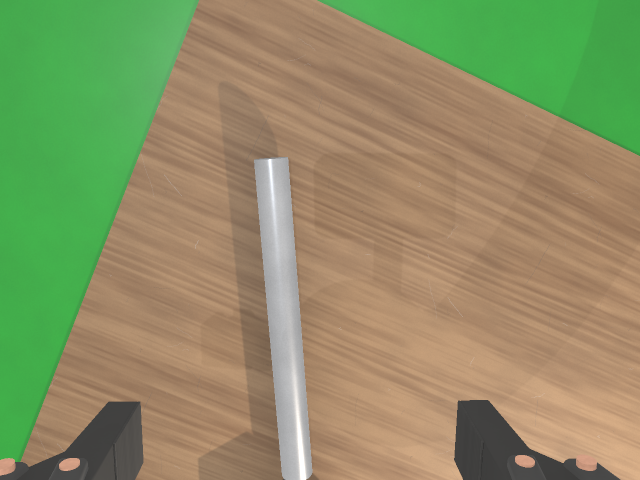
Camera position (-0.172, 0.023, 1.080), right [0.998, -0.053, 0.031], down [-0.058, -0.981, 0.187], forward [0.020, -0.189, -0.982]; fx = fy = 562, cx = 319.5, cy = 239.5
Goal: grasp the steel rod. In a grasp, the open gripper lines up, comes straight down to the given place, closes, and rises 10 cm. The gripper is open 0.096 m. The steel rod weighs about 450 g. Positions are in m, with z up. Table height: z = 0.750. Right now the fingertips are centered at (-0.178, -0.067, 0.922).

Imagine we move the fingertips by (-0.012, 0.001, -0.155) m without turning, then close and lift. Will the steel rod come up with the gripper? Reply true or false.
false

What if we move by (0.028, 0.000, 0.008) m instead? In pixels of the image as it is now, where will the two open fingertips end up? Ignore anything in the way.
(230, 441) and (556, 440)

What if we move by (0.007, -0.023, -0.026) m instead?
(190, 451) and (457, 449)
